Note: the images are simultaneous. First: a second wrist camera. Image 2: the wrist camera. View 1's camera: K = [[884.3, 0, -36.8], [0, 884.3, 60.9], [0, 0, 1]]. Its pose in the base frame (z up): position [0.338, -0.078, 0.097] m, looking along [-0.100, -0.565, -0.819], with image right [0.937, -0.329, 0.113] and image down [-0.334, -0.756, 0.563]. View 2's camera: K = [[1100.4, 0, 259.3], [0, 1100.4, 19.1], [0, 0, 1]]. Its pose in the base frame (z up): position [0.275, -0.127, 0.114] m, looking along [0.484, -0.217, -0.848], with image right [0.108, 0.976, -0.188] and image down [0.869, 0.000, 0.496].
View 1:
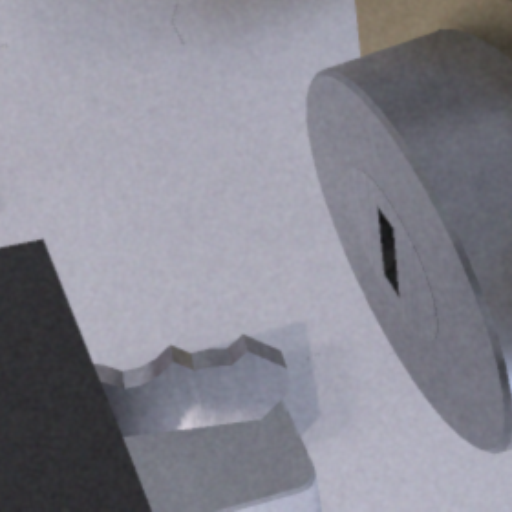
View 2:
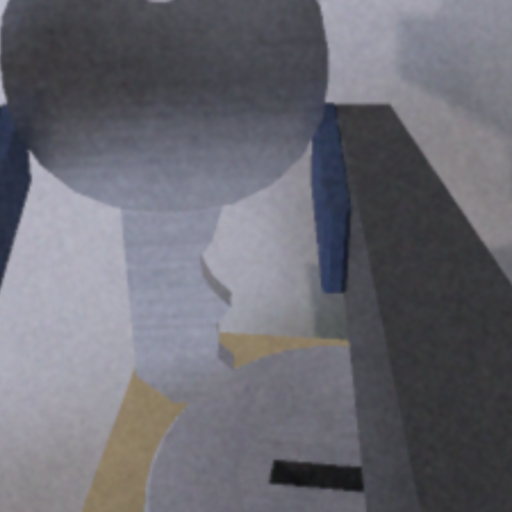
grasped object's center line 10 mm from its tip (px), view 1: (174, 386)
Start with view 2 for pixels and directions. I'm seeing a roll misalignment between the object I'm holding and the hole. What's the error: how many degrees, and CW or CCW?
12° CCW
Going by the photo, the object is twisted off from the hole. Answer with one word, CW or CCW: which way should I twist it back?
CW
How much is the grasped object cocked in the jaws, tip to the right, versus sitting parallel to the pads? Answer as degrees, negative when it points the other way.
2
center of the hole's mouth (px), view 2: (320, 476)
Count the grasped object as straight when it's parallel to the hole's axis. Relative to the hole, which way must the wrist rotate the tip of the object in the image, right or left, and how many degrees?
Right, 5 degrees
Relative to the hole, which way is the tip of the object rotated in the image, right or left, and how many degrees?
Left, 5 degrees
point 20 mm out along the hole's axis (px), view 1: (157, 325)
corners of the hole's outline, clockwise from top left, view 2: (273, 459), (373, 468), (370, 493), (268, 484)
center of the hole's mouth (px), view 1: (389, 252)
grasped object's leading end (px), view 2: (190, 394)
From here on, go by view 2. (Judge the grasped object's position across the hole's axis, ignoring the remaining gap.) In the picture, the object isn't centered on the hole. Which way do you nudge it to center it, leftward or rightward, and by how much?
Rightward, 10 mm
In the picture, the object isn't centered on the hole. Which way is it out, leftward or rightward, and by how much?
Leftward, 10 mm
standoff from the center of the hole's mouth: 10 mm
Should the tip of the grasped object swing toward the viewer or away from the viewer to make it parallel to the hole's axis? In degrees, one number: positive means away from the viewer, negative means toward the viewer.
7
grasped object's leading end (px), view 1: (286, 370)
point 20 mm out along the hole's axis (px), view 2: (300, 310)
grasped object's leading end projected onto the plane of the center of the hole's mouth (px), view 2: (206, 475)
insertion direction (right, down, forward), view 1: [0.94, -0.33, -0.10]
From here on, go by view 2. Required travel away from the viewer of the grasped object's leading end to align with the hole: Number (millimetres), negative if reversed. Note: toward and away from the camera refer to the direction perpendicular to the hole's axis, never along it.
-2
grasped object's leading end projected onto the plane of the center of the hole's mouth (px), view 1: (401, 334)
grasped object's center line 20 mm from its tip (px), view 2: (175, 190)
